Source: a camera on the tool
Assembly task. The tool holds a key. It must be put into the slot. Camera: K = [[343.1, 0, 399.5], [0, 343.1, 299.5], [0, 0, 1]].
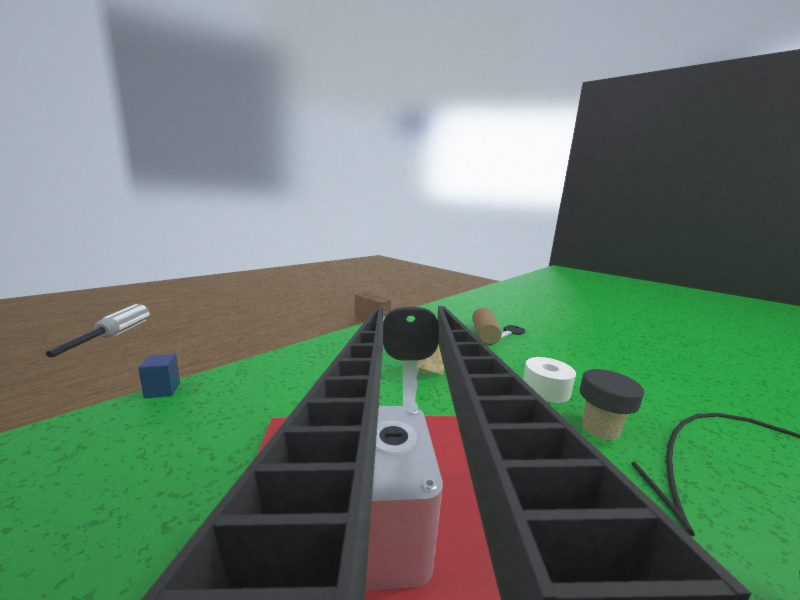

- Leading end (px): (410, 411)
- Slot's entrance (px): (393, 435)
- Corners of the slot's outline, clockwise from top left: (384, 433), (402, 433), (402, 437), (385, 437)
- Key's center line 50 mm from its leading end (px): (410, 312)
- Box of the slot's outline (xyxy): [384, 433, 402, 437]
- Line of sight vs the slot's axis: 52 degrees
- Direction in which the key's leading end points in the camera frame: [0.01, 0.94, 0.33]
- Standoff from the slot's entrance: 7.0 mm
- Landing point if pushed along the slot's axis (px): (409, 423)
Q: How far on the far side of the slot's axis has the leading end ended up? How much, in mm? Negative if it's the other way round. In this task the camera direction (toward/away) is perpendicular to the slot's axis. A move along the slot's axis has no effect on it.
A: 9.3
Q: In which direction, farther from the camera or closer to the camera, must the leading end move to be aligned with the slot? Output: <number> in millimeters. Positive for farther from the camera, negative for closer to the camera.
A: -9.3
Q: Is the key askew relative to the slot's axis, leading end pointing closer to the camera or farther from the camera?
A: Farther
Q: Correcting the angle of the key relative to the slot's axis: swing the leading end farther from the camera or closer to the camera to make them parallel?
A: Closer
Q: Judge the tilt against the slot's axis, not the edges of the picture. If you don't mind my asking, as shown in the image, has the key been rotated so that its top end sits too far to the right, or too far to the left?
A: Its top end sits 4° too far to the left.
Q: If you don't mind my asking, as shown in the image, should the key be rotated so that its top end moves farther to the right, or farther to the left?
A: Its top end should move 4° farther to the right.
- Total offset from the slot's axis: 11.7 mm
